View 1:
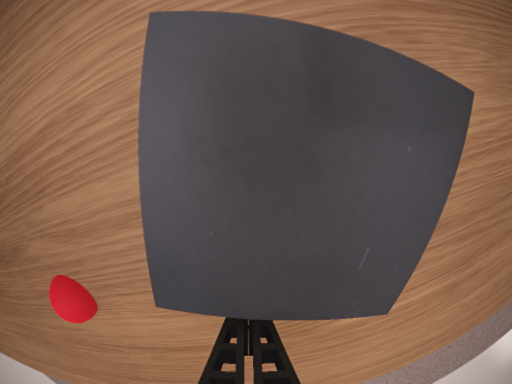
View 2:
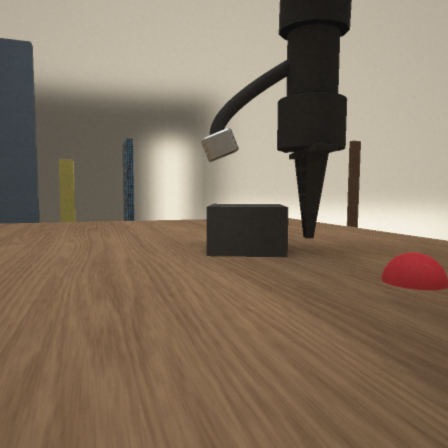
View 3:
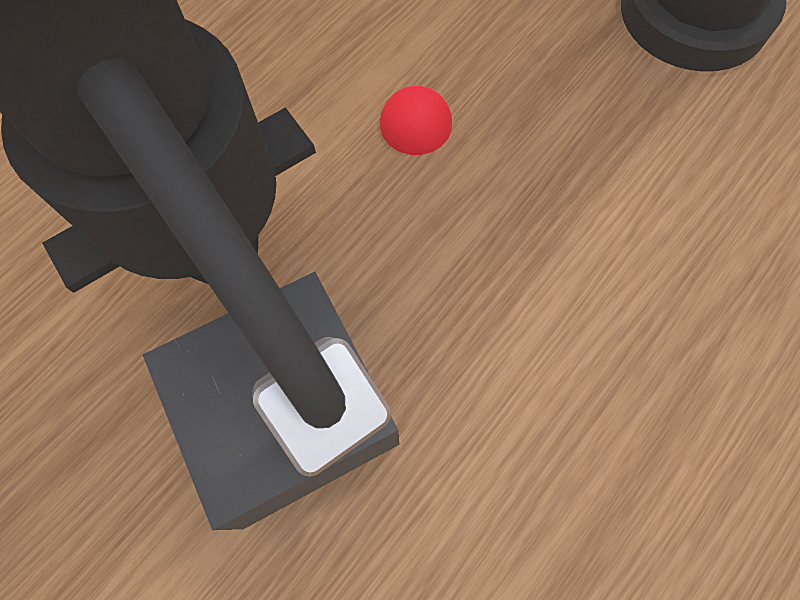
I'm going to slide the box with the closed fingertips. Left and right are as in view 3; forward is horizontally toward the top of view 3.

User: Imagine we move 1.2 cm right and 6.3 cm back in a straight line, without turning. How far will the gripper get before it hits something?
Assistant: About 1.8 cm
